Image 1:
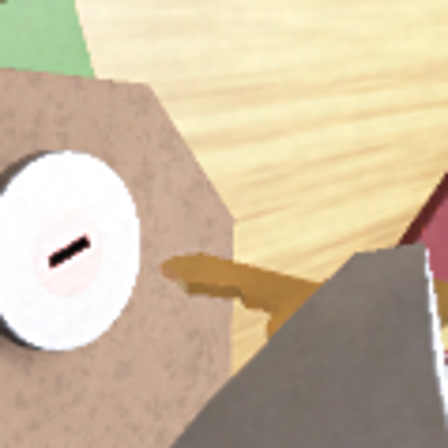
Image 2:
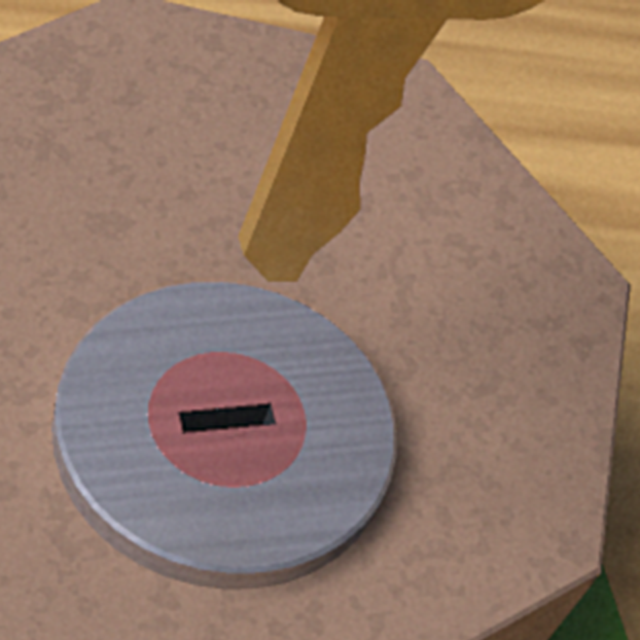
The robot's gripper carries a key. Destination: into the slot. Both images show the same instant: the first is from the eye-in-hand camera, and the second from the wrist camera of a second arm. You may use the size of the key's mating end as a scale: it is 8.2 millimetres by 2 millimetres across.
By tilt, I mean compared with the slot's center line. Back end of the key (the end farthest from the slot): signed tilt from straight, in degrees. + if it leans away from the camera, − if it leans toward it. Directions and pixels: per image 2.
7.1°

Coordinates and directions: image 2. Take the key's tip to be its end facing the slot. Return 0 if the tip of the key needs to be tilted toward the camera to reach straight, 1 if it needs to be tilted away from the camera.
1

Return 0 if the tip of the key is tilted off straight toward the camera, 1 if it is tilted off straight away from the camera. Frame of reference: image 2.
0

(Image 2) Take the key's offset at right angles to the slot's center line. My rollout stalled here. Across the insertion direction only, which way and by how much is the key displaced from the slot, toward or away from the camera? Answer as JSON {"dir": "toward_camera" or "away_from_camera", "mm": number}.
{"dir": "away_from_camera", "mm": 1.0}

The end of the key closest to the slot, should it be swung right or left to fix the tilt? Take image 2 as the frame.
It should be swung right.
